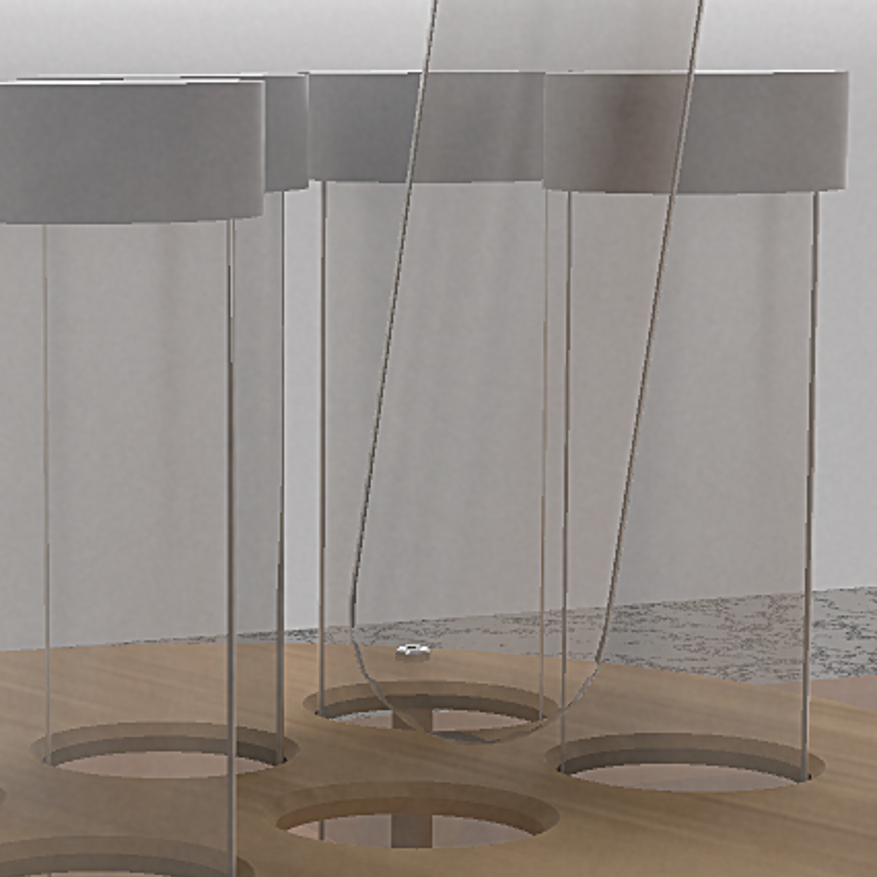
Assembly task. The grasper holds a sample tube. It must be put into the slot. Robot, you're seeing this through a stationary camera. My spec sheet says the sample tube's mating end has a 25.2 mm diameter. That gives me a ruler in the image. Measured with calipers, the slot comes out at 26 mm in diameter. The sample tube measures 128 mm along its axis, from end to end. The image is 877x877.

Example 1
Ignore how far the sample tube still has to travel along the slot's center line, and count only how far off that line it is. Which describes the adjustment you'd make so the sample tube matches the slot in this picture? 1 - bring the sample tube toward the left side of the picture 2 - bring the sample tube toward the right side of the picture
1

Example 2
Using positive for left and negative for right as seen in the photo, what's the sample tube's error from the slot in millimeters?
-4.9 mm

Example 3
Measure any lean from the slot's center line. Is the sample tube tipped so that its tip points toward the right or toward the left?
Its tip points toward the left.

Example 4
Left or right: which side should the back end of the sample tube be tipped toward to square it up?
Left

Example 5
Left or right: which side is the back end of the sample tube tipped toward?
Right

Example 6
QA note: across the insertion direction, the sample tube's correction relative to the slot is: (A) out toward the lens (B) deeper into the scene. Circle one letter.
A
